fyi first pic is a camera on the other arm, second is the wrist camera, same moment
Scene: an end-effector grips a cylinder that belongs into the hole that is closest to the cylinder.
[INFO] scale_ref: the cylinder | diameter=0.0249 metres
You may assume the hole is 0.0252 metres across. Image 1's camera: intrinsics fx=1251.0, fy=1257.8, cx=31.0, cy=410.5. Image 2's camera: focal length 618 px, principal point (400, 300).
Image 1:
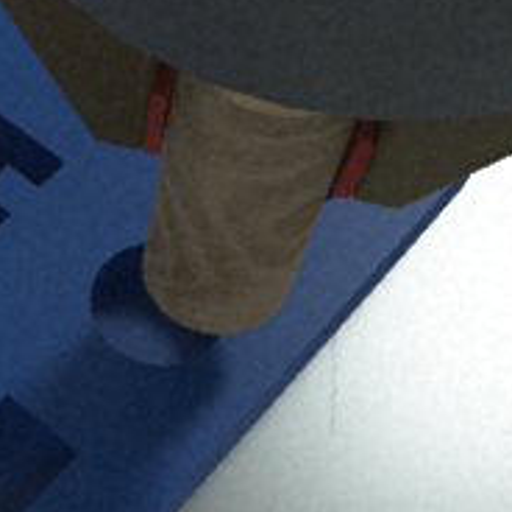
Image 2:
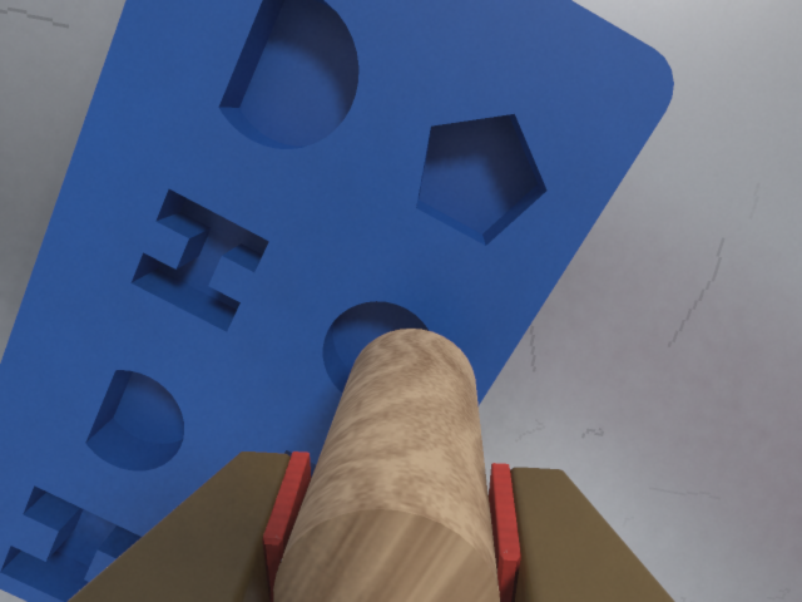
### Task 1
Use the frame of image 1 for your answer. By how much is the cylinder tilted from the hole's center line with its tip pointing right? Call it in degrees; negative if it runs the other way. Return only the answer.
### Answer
0

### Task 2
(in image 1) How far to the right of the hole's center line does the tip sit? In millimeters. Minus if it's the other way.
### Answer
+8.2

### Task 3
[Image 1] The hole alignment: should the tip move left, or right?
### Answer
Left
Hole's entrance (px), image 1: (159, 302)
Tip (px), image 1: (216, 268)
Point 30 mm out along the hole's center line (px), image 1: (180, 207)
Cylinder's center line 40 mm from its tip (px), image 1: (259, 118)
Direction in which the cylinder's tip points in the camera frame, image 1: [-0.02, 0.42, 0.91]
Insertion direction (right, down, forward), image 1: [-0.02, 0.42, 0.91]
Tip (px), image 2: (412, 388)
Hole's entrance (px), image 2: (379, 355)
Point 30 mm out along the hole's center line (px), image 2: (361, 420)
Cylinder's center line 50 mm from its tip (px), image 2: (390, 566)
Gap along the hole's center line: 15.5 mm
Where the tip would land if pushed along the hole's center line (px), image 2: (415, 358)
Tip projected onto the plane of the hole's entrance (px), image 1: (203, 313)
